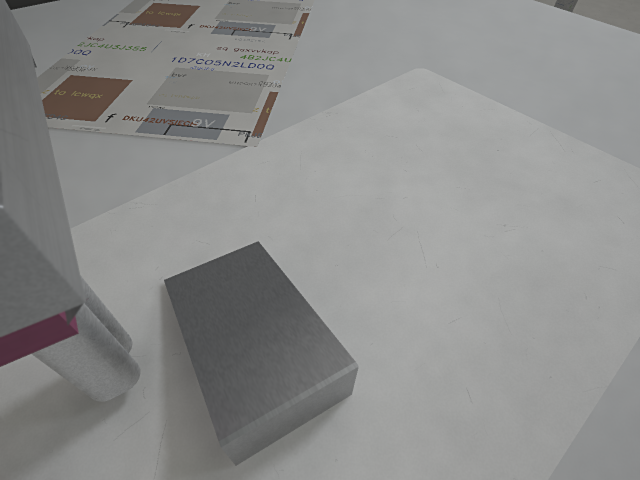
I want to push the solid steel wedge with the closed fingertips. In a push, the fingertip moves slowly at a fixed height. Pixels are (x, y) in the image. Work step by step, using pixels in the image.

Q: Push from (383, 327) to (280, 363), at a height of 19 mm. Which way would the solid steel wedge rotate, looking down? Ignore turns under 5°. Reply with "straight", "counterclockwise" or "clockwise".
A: Center of mass: (258, 346)
Looking along the push, its line passes 14 mm left of the center of mass.
Pushing on the left turns it clockwise.
Answer: clockwise
